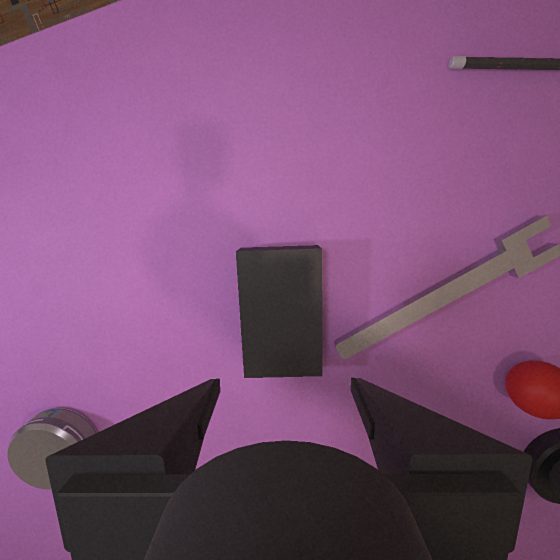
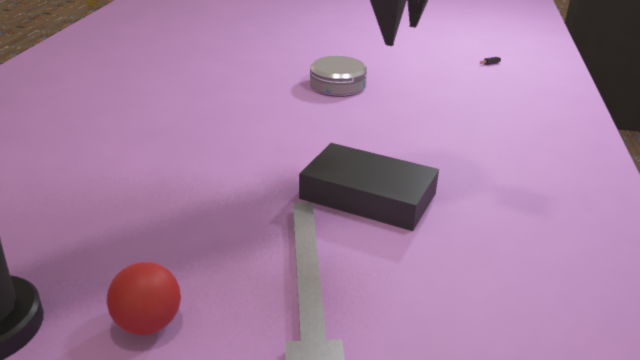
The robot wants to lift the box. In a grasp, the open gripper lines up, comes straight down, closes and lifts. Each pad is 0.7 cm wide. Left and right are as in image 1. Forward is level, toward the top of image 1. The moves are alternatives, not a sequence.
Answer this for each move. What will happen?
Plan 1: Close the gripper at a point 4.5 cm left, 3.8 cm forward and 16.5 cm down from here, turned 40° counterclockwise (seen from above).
It slips out as the fingers close.
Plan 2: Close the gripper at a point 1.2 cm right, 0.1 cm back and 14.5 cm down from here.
The fingers miss it, and close on air.
